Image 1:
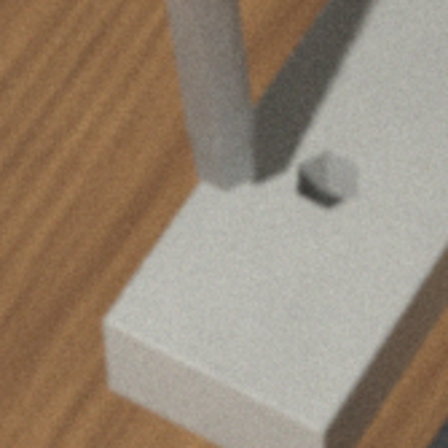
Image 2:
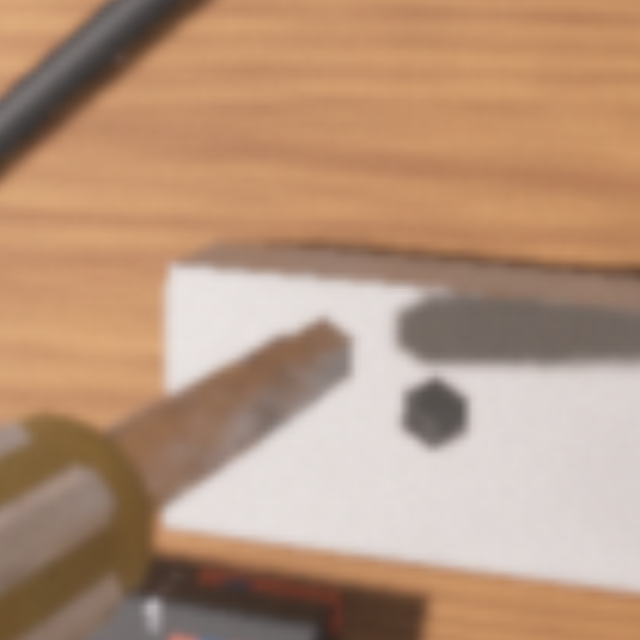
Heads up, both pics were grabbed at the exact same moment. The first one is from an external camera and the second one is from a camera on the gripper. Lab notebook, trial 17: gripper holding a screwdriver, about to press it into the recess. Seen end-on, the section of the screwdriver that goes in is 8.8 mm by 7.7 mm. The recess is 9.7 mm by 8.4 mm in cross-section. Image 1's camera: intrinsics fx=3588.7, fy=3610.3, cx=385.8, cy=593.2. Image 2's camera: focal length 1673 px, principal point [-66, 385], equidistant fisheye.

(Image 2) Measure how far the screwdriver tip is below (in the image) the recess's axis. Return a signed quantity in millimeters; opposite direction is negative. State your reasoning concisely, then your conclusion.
Tip at [323, 352], recess at [435, 413]
Gap along the axis ≈ 11.6 mm
Pushed straight in, it lands at [347, 330]
Its miss has a component of 71.7 px up in the image
Scale that way ≈ 8.11 px/mm
Offset = 71.7 / 8.11 = 8.8 mm
Answer: -8.8
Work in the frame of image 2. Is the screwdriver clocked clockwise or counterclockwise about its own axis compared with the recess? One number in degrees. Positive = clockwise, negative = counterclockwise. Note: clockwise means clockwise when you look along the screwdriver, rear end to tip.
0
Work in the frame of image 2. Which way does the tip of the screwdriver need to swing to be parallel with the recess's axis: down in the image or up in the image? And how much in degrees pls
up, 1°
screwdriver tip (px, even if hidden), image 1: [226, 164]
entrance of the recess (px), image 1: [327, 179]
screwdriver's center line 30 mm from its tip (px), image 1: [209, 46]
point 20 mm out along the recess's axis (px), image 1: [329, 96]
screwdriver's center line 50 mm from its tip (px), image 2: [135, 469]
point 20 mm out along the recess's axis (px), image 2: [401, 461]
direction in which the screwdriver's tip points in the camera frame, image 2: [0.53, -0.22, 0.82]
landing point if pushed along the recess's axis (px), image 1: [228, 212]
